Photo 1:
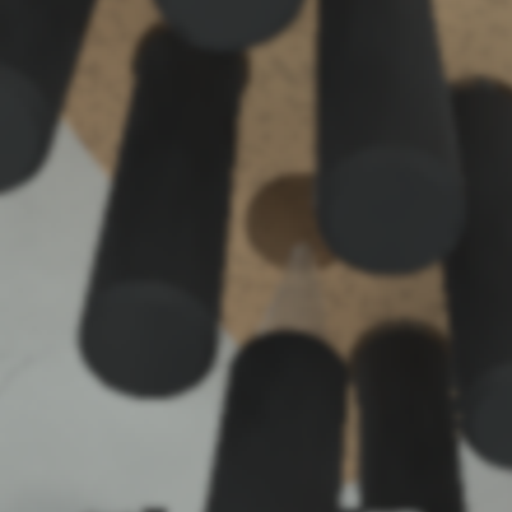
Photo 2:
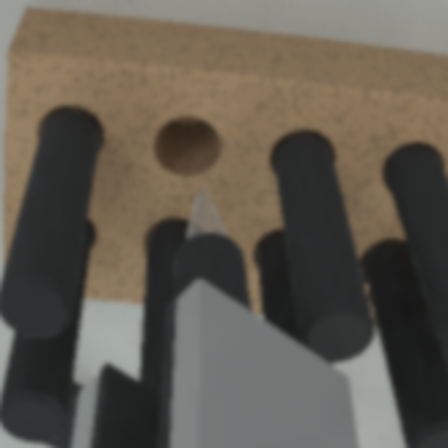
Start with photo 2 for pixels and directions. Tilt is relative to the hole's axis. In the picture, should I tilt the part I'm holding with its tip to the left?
No
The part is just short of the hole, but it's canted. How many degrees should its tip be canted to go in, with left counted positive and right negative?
-2°
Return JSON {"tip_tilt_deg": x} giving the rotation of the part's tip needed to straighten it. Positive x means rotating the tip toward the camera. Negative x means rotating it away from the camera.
{"tip_tilt_deg": 2}
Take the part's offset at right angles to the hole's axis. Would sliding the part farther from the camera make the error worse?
Yes
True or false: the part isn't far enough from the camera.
False
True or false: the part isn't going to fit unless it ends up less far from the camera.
True
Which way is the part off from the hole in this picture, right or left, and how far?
Right, 2.4 mm
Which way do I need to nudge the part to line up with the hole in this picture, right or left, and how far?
Left, 2.4 mm
